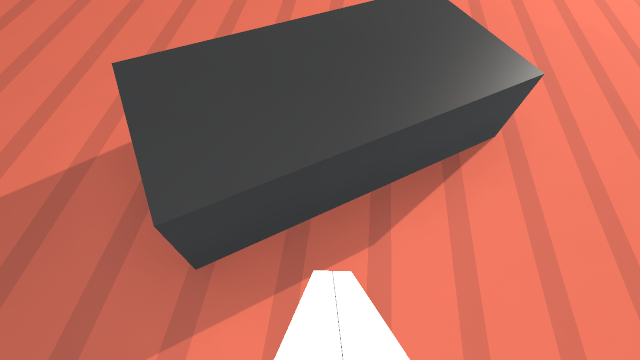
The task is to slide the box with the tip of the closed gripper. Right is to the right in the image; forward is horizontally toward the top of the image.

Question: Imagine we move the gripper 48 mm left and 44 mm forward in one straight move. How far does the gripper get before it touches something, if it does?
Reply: About 36 mm

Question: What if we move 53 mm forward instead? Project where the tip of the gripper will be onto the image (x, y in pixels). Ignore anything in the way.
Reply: (329, 165)

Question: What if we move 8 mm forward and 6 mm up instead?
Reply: (332, 253)
